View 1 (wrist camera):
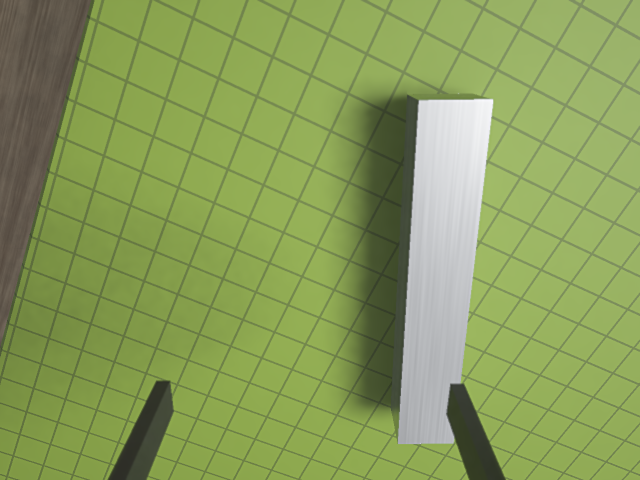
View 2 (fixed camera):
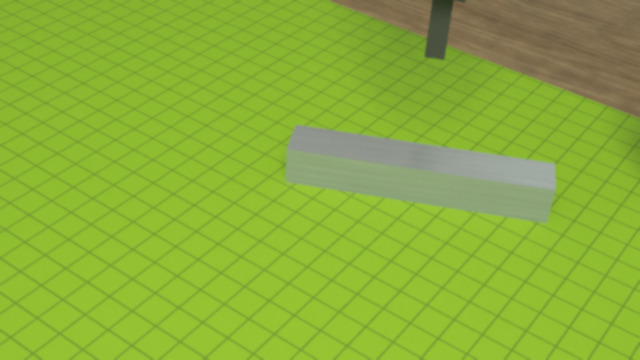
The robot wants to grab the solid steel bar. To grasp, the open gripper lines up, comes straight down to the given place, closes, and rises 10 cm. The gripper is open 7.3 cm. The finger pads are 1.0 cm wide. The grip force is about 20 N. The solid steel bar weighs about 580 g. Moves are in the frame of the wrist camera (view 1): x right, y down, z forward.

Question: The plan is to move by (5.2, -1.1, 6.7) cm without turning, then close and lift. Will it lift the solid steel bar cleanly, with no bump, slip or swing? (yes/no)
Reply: yes

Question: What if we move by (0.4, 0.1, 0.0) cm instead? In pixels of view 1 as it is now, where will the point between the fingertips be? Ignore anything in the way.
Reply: (326, 399)

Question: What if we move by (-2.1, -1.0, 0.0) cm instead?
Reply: (229, 357)
